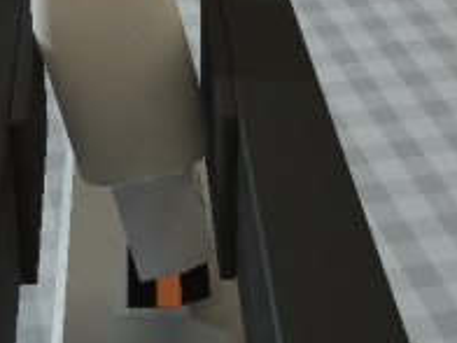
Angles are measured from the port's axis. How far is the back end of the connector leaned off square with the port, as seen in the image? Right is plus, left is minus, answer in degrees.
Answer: -14°
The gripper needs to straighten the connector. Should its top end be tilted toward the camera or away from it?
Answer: toward
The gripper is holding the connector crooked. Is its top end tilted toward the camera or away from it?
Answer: away
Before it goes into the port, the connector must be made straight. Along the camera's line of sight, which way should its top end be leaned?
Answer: Toward the camera
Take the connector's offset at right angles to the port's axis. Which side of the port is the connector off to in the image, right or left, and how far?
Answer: Right, 1 mm
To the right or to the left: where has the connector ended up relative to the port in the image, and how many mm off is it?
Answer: To the right, 1 mm
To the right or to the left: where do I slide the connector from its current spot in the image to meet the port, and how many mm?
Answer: To the left, 1 mm
